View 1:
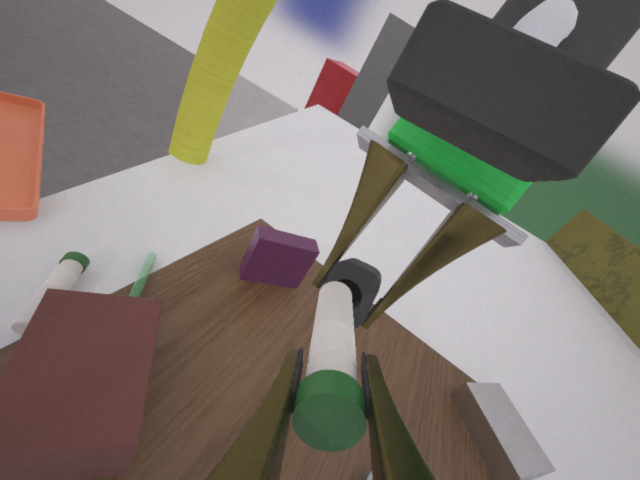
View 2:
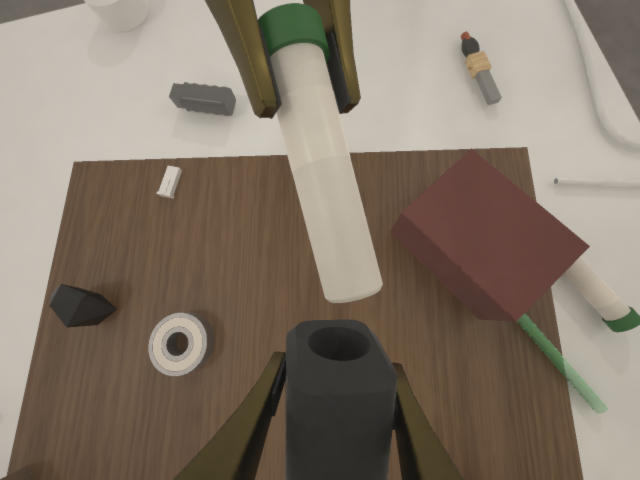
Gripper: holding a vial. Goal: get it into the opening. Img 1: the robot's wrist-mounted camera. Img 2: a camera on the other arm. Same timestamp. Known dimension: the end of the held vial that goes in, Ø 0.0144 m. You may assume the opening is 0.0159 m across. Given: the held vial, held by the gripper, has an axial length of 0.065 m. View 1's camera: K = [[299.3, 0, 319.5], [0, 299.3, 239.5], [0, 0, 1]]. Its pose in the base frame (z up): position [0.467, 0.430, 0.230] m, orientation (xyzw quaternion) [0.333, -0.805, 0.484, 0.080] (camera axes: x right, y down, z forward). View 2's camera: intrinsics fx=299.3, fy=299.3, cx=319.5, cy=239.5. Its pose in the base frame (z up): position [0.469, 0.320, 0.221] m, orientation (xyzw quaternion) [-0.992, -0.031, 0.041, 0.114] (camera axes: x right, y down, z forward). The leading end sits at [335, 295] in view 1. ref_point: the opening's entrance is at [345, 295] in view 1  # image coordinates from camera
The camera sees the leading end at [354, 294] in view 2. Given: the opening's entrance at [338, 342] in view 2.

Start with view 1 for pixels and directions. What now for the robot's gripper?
Tilt the vial's tail end 8.2° to the left and 17.8° toward the top of the picture, pivoting on its leading end. Move the vial 2.5 mm to the right and 1.9 mm toward the bottom of the picture. Then push it straight in.
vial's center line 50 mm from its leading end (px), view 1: [331, 377]
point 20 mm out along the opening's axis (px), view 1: [338, 302]
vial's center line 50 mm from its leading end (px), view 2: [302, 93]
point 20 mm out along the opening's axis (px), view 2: [342, 266]
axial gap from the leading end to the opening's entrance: 13.2 mm
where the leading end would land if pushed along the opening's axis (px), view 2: [351, 343]
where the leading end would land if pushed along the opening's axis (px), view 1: [340, 291]
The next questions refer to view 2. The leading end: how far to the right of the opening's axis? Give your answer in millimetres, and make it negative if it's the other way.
3.2
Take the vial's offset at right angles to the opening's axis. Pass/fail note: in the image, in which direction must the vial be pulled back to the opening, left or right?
Left
